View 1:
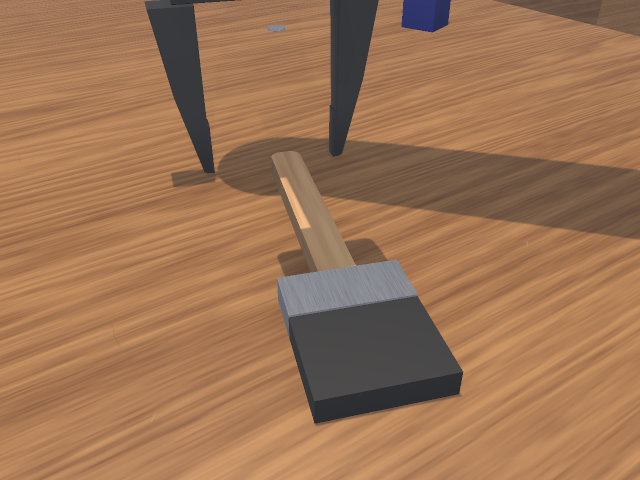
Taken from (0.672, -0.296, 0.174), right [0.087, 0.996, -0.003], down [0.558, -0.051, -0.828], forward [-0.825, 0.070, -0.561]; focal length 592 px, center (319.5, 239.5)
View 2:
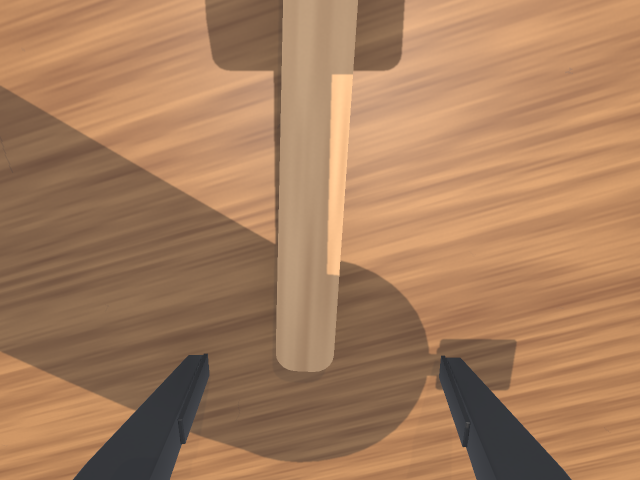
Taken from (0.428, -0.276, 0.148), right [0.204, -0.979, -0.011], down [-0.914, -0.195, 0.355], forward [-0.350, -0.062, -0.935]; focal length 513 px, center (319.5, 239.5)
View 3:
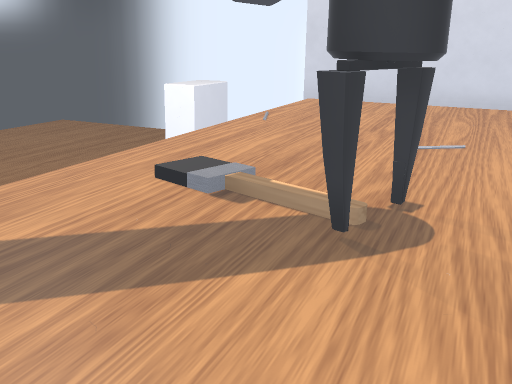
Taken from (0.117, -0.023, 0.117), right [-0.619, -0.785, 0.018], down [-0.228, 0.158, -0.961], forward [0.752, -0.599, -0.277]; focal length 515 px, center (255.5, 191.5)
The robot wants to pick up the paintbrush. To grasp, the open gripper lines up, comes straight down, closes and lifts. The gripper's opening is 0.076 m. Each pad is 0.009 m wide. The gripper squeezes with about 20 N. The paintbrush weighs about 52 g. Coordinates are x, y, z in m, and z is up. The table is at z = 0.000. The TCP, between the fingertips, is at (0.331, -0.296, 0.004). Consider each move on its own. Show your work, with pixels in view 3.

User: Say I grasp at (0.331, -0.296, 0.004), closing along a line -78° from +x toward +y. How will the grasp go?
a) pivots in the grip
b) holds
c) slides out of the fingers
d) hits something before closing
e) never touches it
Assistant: Open fingertips: (342, 229) and (395, 203)
Their height above the table: 0.004 m
Way in: clear.
The fingers overlap it by 0.008 m from their tips.
They meet a corner or a slope.
That's too steep for friction to hold.
Answer: c

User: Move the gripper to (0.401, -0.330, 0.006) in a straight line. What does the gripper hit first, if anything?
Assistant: Path of the gripper's tip: (371, 215) to (332, 184)
Height above the table: 0.004 m to 0.006 m
After 0.040 m, a finger hits the paintbrush at (327, 201).
Answer: The paintbrush

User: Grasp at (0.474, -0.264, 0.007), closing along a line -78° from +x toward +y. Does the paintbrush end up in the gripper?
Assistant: Open fingertips: (184, 184) and (246, 169)
Their height above the table: 0.007 m
Way in: clear.
The fingers overlap it by 0.006 m from their tips.
Width at the pads: 0.056 m
Once gripped, the pads press on it head-on.
Weight: about 52 g
Center of mass: (235, 180), 0.019 m horizontally from the middle of where it's gripped
The pads can hold that.
Answer: Yes.

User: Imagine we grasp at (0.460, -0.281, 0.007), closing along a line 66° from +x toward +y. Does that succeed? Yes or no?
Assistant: Open fingertips: (198, 178) and (284, 175)
Their height above the table: 0.007 m
Way in: a finger hits the paintbrush at (198, 173).
Answer: No

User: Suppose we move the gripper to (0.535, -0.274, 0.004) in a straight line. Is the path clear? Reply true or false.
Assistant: Path of the gripper's tip: (371, 215) to (189, 164)
Height above the table: 0.004 m to 0.004 m
After 0.127 m, a finger hits the paintbrush at (209, 177).
Answer: false

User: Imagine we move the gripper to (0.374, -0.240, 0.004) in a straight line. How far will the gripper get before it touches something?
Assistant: Path of the gripper's tip: (371, 215) to (269, 214)
Height above the table: 0.004 m to 0.004 m
After 0.052 m, a finger hits the paintbrush at (321, 191).
Answer: About 0.052 m
